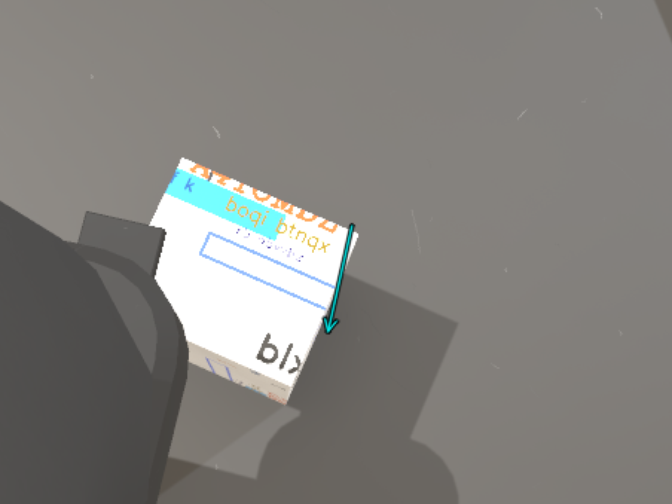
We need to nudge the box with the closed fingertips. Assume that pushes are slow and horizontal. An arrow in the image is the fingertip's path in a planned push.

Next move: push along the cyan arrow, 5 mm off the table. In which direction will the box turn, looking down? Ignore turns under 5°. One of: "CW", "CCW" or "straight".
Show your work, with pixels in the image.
The push goes from (352, 225) to (328, 331).
In the image, it goes mostly down.
The center of mass is at (239, 293). Projected to the push's height, it's at (241, 310).
The push's line passes right of the center of mass.
Pushing down, right of the center of mass, turns it clockwise.
Answer: CW
